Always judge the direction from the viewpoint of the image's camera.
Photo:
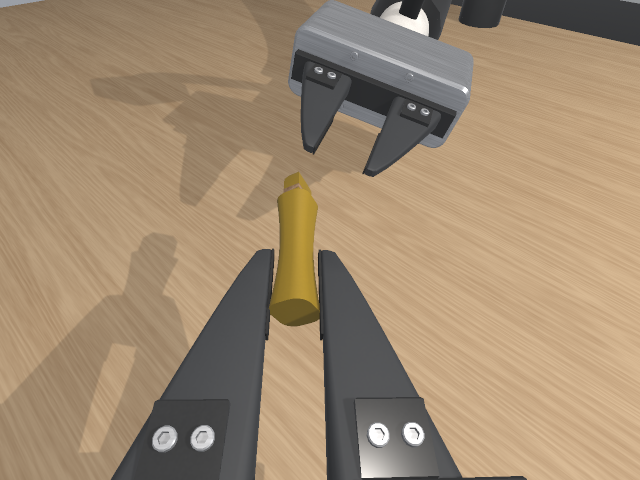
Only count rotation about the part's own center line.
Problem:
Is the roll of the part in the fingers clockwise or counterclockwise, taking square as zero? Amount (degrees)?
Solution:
Counterclockwise, 29 degrees
